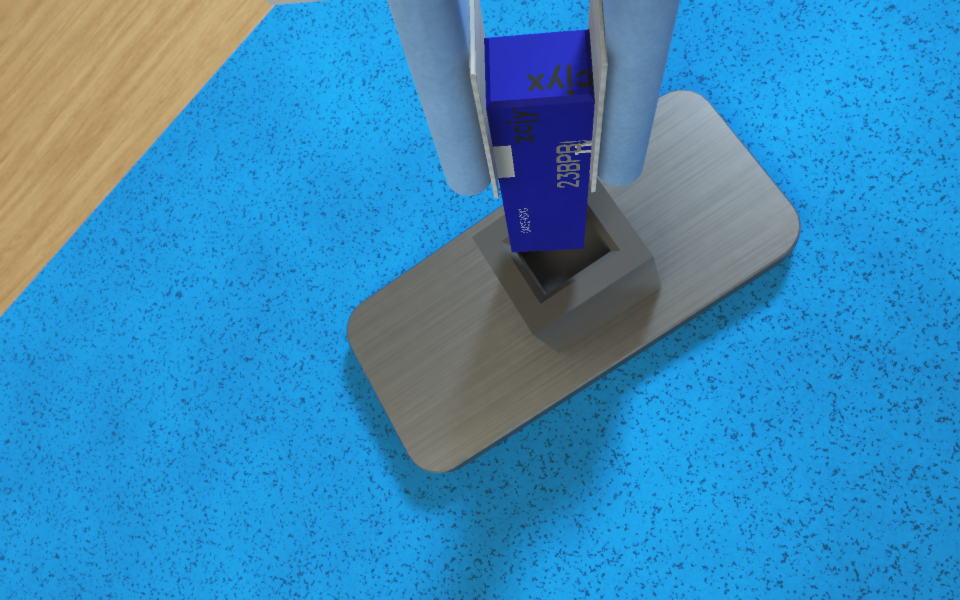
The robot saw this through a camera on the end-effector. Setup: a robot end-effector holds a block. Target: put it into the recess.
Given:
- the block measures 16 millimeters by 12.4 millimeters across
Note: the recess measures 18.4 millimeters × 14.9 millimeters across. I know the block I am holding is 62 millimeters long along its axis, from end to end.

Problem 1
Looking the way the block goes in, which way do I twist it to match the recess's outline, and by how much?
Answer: Counterclockwise, 29°
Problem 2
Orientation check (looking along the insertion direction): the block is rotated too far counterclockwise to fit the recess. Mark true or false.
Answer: False
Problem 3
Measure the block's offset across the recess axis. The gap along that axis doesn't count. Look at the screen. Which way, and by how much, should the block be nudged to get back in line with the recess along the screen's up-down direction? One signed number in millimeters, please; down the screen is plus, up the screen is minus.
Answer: +3.3 mm
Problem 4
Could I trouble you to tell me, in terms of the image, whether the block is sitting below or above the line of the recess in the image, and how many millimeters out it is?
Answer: Above, 3.3 mm
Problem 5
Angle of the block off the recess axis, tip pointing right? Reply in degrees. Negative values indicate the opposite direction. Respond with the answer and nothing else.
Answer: -10
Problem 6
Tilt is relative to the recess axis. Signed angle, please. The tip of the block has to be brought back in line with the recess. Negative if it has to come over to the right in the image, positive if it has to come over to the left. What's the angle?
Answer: -10°
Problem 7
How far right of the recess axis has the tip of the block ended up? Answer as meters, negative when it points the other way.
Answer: -0.0018
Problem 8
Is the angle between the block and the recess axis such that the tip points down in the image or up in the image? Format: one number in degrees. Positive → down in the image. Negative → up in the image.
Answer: 5
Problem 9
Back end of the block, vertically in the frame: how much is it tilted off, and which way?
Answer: 5°, up
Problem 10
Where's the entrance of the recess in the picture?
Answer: (559, 246)
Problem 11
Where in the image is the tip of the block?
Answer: (546, 226)
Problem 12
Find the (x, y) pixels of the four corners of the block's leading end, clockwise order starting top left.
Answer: (513, 206), (576, 202), (579, 246), (515, 250)
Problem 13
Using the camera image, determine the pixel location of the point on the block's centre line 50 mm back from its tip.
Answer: (540, 109)
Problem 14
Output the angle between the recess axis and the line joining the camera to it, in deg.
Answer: 18°
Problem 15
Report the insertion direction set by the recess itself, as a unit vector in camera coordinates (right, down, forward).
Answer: [0.28, 0.19, 0.94]
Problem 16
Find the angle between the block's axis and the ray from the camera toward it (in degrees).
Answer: 22°
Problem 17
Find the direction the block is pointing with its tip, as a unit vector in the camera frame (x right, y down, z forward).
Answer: [0.10, 0.29, 0.95]
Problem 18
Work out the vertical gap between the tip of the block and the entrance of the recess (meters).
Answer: 0.0058 m
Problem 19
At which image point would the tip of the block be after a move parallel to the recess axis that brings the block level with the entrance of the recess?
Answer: (551, 233)
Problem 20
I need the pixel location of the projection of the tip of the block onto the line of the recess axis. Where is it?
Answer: (554, 239)
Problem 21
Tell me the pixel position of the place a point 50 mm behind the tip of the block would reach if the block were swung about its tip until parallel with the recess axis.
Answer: (486, 139)
